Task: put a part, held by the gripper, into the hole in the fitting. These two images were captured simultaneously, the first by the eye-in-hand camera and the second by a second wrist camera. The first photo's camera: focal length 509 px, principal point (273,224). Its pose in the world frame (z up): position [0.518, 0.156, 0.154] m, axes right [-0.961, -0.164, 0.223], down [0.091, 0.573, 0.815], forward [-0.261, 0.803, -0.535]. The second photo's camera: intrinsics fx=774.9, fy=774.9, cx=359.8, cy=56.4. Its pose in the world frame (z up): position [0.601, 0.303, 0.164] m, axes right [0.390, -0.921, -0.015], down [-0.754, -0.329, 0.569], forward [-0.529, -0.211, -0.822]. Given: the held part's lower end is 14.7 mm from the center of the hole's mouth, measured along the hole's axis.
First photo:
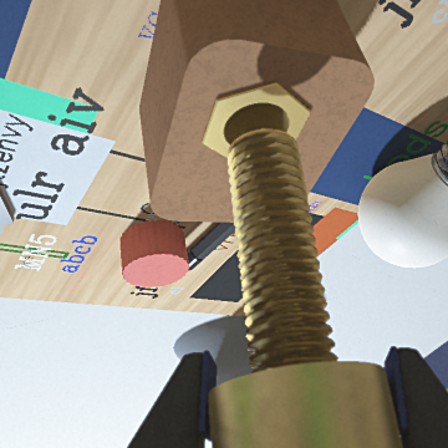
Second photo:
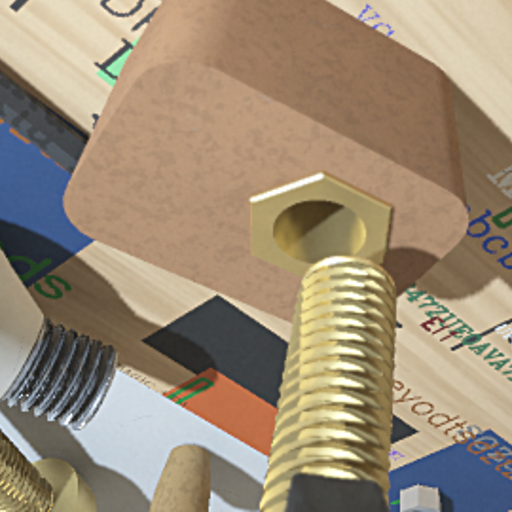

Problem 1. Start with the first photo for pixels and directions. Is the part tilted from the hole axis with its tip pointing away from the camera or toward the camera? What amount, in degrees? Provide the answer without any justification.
3° toward
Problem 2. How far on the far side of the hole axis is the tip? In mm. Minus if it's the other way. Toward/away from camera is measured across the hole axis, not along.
-7
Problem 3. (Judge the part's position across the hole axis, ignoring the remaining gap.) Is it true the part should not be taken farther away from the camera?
No
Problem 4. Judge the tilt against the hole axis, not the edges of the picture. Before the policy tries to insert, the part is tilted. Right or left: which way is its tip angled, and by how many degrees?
Right, 6 degrees
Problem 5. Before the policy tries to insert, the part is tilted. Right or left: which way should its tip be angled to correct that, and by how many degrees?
Left, 6 degrees
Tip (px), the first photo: (262,150)
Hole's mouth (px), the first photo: (256,128)
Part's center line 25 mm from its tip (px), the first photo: (274,230)
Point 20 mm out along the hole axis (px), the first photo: (271,179)
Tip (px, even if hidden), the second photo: (348,289)
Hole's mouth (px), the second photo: (319,233)
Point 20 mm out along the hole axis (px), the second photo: (313,310)
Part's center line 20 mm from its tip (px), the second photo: (339,372)
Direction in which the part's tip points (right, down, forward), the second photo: [0.07, -0.47, 0.88]
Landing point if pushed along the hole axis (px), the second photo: (350,234)
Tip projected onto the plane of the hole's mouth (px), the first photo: (251,112)
